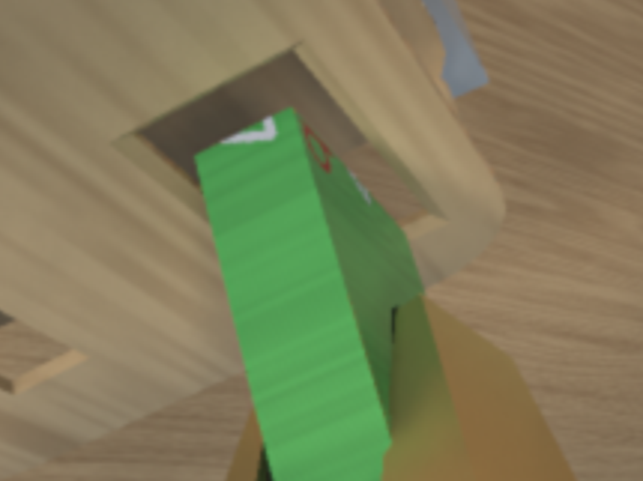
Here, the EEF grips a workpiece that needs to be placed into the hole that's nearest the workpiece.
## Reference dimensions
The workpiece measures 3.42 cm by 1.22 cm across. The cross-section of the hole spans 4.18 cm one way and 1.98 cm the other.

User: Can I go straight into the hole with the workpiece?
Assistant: Yes. It's lined up and straight, so guide it straight in.
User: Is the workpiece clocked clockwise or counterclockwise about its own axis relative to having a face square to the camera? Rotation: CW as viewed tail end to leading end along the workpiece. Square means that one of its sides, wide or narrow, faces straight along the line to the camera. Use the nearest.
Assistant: counterclockwise
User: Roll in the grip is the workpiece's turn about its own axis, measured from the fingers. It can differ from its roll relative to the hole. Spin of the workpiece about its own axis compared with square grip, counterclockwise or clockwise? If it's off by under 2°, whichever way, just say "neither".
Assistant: clockwise
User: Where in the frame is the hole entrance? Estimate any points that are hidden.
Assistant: (298, 185)
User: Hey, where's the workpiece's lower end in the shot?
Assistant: (308, 194)
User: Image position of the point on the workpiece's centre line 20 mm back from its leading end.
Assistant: (350, 337)
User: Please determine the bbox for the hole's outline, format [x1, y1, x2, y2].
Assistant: [133, 58, 432, 282]
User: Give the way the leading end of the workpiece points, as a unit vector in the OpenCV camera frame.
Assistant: [-0.28, -0.89, 0.37]
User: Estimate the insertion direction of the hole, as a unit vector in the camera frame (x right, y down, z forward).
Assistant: [-0.28, -0.89, 0.37]
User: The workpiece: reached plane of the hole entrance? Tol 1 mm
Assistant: yes
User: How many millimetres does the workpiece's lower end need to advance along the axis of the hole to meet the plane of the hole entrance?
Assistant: 0.1 mm
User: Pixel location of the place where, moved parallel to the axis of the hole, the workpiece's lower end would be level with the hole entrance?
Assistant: (308, 193)
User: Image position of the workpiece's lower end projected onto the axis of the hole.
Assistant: (298, 186)
